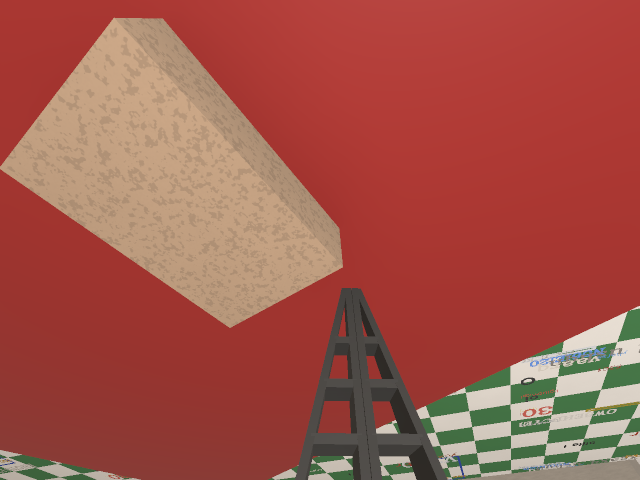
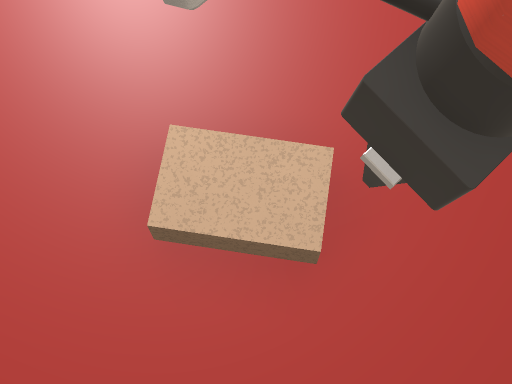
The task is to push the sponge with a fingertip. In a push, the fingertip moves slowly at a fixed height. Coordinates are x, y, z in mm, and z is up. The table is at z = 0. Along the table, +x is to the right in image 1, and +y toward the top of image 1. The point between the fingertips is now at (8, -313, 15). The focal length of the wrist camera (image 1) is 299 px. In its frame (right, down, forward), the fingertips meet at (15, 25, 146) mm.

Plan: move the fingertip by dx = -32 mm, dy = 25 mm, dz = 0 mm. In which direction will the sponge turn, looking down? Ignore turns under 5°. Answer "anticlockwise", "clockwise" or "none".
none
